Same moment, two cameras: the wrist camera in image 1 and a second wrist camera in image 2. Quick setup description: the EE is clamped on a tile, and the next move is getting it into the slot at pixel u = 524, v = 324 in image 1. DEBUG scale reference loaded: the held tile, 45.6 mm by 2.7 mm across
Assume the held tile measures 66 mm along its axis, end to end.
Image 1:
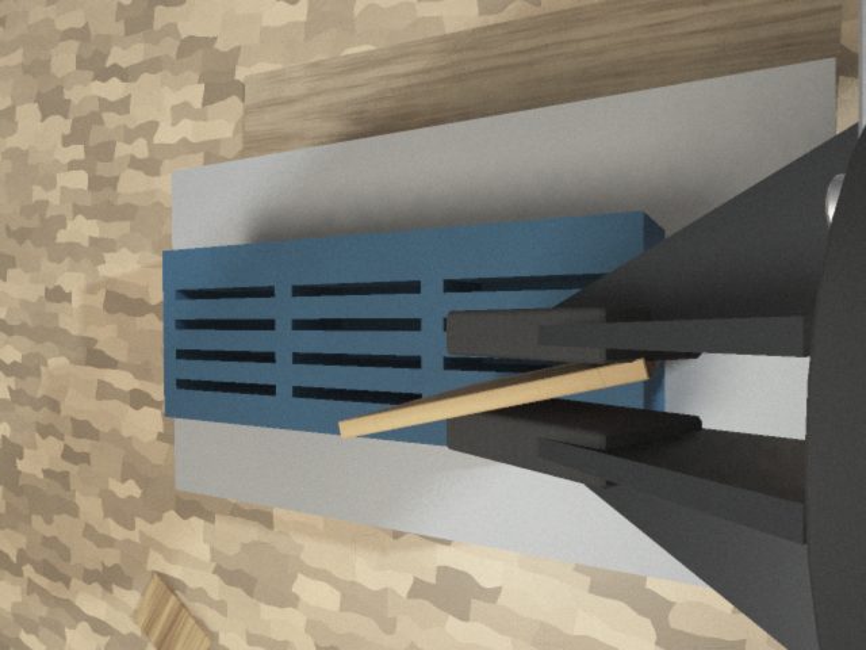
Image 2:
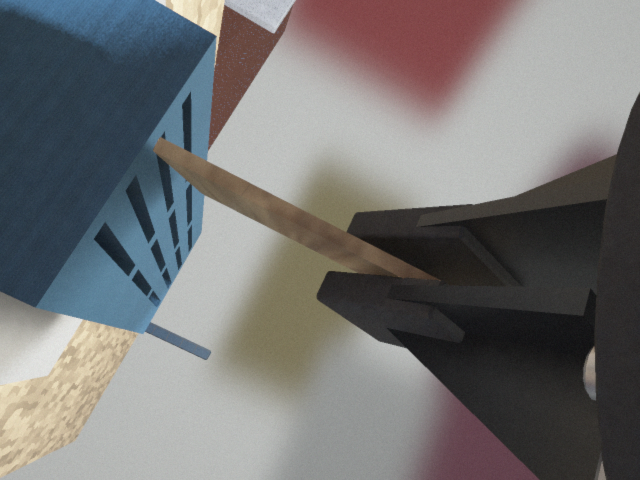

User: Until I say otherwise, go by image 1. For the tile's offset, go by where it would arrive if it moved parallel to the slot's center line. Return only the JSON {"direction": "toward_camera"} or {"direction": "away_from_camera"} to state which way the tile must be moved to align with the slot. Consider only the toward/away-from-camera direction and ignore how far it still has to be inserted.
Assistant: {"direction": "away_from_camera"}
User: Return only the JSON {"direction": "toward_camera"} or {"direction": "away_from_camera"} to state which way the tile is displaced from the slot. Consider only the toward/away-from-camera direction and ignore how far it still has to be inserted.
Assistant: {"direction": "toward_camera"}
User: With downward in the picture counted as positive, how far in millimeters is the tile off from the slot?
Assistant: +13 mm
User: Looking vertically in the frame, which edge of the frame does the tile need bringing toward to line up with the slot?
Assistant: The top edge
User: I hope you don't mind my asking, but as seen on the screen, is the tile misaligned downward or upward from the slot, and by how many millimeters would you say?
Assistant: Downward, 13 mm
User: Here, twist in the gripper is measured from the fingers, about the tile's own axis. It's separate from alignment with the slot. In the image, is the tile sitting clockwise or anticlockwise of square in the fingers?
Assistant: anticlockwise
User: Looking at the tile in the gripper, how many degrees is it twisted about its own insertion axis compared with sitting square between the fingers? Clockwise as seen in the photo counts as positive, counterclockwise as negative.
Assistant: -14°
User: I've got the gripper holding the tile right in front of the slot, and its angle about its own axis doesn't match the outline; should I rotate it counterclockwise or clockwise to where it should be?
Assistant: Rotate it 14° clockwise.
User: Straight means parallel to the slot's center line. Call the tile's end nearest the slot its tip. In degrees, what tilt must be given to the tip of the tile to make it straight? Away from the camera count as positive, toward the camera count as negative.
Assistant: -6°
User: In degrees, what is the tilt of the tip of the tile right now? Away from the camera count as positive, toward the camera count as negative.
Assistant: +6°
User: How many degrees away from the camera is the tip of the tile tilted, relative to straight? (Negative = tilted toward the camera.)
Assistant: 6°
